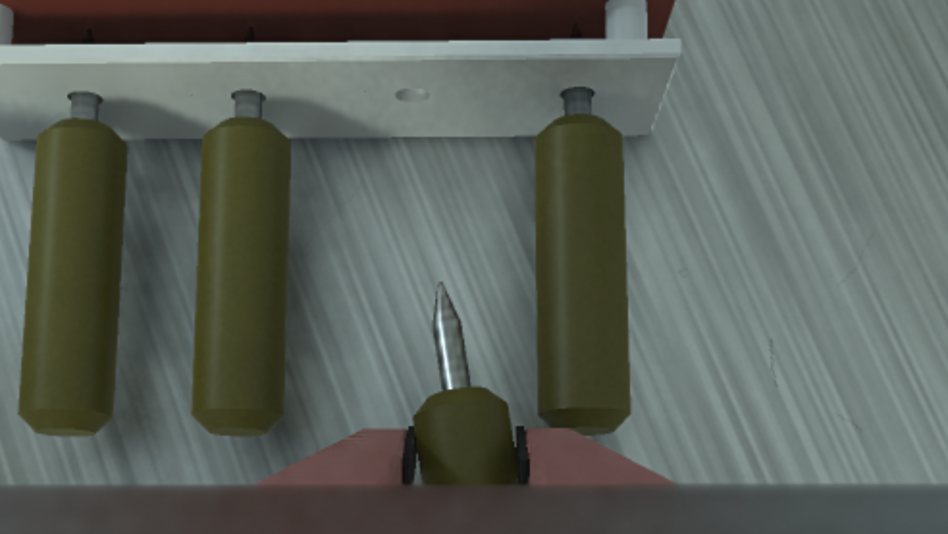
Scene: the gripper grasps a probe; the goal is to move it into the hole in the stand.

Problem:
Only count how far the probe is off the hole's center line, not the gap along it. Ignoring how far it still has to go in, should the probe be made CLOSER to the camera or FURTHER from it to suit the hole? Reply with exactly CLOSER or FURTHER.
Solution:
FURTHER
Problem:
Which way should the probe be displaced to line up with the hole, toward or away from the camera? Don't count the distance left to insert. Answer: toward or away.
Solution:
away
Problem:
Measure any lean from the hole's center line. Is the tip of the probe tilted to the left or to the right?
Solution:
The tip is tilted to the left.
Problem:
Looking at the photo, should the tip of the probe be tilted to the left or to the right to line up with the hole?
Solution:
To the right.
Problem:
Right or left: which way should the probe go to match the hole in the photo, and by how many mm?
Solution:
Left, 3.4 mm
